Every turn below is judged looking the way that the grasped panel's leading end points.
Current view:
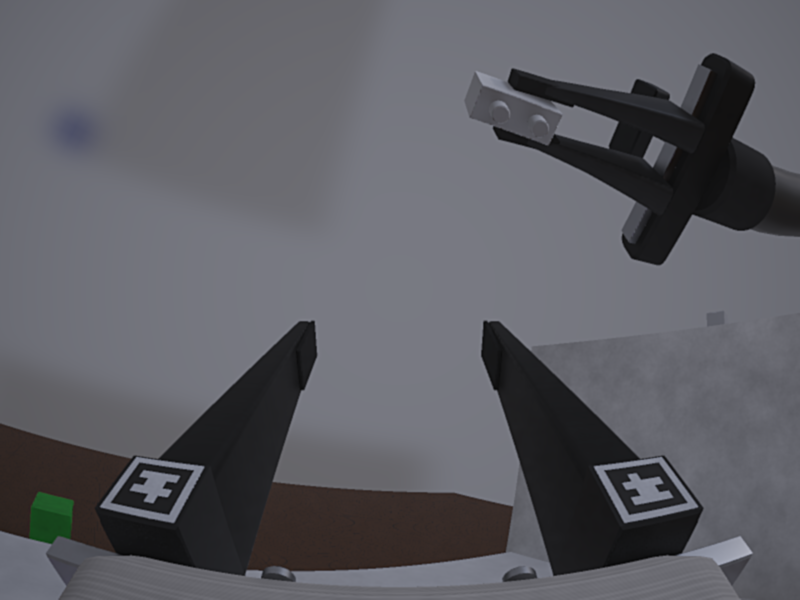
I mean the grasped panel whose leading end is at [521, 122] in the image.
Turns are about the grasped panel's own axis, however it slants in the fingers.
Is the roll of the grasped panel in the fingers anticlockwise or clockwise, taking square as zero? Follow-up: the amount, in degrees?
Anticlockwise, 4.1°
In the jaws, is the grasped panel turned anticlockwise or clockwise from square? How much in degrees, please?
Anticlockwise, 4.1°
